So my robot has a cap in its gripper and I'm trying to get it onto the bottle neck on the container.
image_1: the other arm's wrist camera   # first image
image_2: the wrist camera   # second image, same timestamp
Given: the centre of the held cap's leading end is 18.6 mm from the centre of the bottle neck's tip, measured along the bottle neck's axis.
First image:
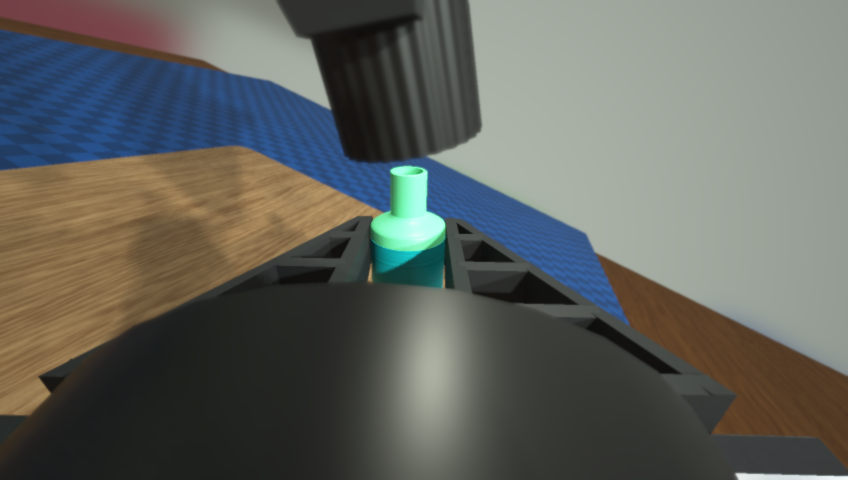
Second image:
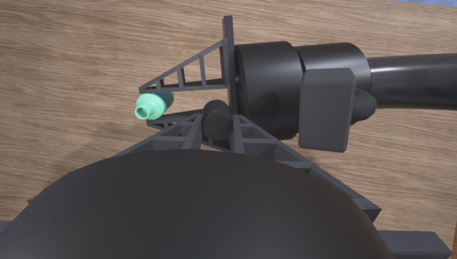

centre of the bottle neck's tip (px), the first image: (408, 170)
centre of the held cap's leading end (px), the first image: (412, 137)
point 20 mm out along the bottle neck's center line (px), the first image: (409, 93)
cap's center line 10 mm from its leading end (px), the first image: (394, 46)
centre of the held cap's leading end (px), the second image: (216, 111)
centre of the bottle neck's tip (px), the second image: (141, 113)
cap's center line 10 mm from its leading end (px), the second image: (217, 120)
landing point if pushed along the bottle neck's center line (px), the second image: (217, 103)
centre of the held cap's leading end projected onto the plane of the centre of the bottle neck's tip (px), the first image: (410, 272)

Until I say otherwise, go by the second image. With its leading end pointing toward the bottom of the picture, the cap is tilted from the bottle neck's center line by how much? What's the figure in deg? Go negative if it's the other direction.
-11

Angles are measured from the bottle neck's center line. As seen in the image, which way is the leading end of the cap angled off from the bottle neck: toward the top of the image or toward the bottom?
top

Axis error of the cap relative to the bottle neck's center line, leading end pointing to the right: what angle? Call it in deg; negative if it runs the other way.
-6

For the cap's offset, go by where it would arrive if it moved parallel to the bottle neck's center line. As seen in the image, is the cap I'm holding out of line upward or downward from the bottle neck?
upward
